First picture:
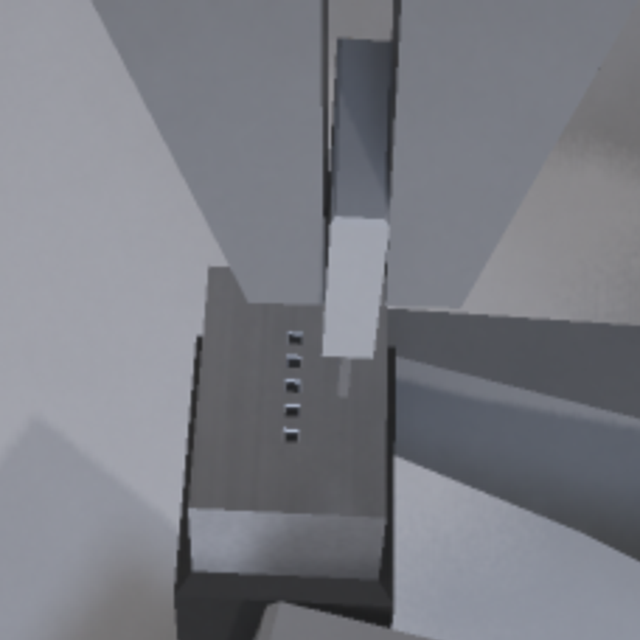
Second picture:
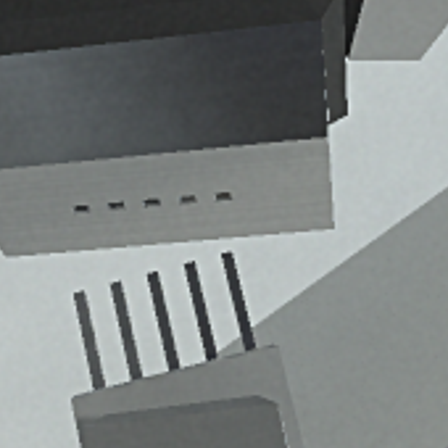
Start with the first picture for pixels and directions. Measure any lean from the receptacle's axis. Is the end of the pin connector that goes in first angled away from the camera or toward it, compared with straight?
away
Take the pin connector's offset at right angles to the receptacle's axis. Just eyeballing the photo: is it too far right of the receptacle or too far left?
It's too far right.
